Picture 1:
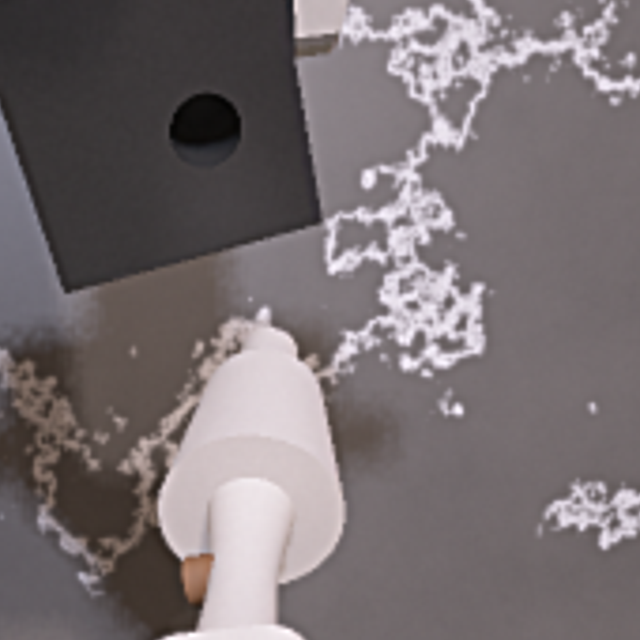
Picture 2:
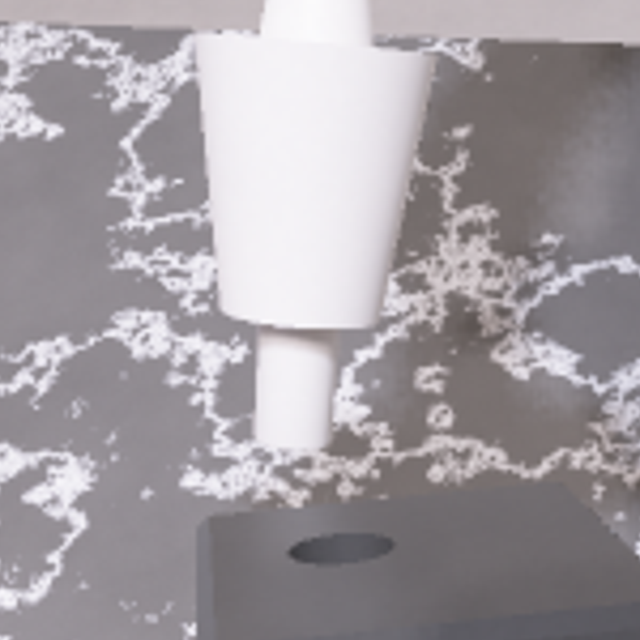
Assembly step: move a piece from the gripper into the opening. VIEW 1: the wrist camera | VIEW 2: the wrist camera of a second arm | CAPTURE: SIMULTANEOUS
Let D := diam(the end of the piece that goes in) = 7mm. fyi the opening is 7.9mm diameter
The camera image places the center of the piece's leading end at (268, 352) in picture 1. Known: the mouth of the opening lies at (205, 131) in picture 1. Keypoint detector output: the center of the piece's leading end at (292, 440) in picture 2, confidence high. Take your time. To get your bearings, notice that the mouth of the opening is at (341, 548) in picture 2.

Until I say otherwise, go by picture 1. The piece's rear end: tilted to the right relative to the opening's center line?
no
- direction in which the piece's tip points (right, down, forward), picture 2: [-0.08, 0.91, 0.40]
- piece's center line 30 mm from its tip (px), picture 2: (314, 77)
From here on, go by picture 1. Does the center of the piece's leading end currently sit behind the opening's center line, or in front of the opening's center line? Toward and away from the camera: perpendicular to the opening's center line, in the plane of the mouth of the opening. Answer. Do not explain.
behind
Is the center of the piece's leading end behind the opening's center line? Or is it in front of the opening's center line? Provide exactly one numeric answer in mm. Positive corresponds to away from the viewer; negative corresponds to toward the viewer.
26
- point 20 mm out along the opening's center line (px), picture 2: (318, 264)
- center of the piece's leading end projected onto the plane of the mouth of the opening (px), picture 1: (266, 341)
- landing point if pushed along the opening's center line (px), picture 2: (295, 468)
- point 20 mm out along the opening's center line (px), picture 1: (218, 215)
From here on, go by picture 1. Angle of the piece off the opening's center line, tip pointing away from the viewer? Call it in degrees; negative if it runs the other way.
2
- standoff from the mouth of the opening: 3 mm
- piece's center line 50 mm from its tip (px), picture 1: (237, 626)
